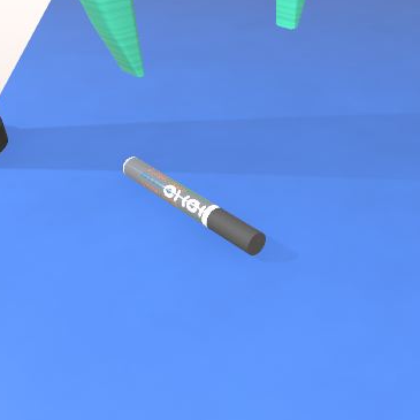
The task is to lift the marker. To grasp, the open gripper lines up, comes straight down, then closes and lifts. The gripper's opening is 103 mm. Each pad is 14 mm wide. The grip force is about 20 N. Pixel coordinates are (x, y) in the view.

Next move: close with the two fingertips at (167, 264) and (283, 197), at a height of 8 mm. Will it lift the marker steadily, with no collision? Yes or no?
Yes
